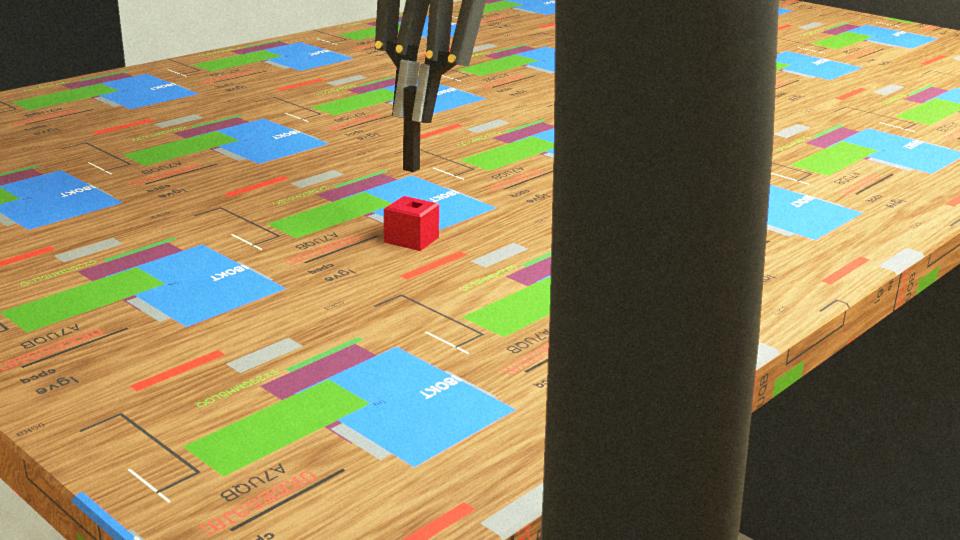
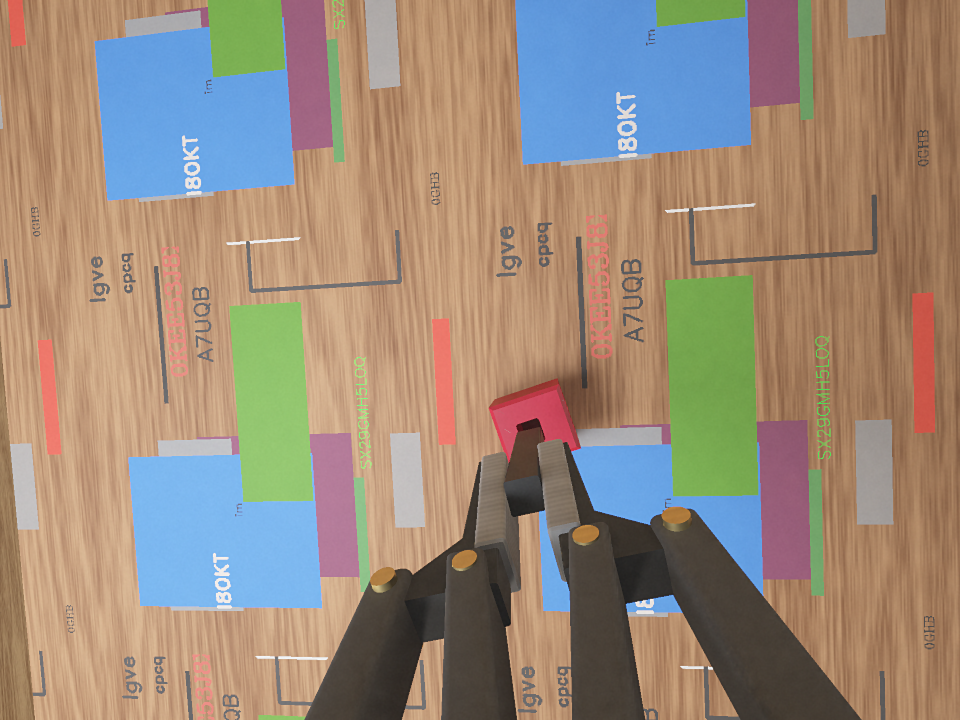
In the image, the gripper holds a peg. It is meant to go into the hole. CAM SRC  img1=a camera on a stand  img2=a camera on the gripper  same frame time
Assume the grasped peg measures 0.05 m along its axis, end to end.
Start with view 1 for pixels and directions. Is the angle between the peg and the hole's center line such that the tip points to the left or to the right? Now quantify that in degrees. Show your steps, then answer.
Tip at (411, 169)
50 mm back along its center line: (412, 88)
If it were straight, that would be at (411, 88)
The difference has a component of 0.9 px to the right
At about 1.72 px/mm, that's 0.9 / 1.72 = 0.5 mm
Its rear end leans asin(0.5 / 50) = 1° that way, so its tip points to the left
=> left, 1°
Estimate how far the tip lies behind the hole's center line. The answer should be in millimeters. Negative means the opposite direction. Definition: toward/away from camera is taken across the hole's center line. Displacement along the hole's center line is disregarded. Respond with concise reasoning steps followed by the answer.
Tip at (411, 169), hole at (414, 204)
Gap along the axis ≈ 23.1 mm
Pushed straight in, it lands at (411, 205)
Its miss has a component of 0.3 px toward the viewer
Scale that way ≈ 0.62 px/mm
Offset = 0.3 / 0.62 = 0.5 mm
=> -0.5
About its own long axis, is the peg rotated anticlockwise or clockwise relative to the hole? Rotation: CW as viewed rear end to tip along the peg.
clockwise
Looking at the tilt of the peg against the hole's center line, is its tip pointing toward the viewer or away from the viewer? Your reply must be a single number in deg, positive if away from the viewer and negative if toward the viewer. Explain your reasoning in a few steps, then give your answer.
If it were straight, the peg would be seen about 69° from end-on
It's seen about 70° from end-on
Its rear end leans 70 - 69 = 1° away from the viewer, so its tip points toward the viewer
=> -1
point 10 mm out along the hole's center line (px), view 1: (414, 189)
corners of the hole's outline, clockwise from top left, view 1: (405, 205), (412, 201), (423, 203), (417, 208)
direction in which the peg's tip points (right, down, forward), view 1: [-0.03, 0.91, 0.42]
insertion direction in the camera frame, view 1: [-0.02, 0.90, 0.43]
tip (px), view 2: (531, 441)
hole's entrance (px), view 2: (530, 432)
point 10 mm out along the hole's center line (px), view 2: (529, 438)
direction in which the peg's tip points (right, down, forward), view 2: [0.12, -0.06, 0.99]
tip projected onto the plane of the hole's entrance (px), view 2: (533, 427)
